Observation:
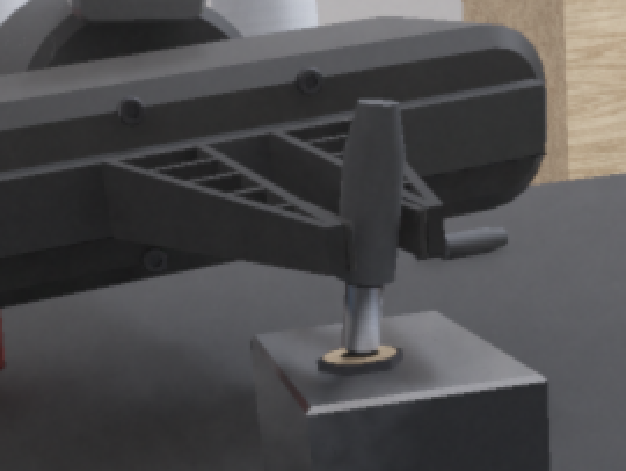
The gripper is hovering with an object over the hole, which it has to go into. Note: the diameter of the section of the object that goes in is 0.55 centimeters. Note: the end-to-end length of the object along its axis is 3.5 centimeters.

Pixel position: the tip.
x=359, y=351

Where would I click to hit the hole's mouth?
x=359, y=354

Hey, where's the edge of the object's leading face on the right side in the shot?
x=372, y=352

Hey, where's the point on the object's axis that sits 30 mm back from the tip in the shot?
x=375, y=142

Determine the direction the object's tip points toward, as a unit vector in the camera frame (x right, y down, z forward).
[-0.04, 0.91, 0.42]

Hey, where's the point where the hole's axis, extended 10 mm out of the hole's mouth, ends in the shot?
x=354, y=287

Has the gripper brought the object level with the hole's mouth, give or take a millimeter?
yes

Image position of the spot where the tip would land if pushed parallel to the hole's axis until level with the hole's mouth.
x=359, y=354

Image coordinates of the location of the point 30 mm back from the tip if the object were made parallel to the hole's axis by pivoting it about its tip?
x=342, y=141

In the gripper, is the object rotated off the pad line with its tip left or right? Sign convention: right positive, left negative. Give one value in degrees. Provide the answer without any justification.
-9.0

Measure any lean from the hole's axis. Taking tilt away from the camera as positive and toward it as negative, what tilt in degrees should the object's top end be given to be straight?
+4.2°

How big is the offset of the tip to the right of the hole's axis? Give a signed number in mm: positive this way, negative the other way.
0
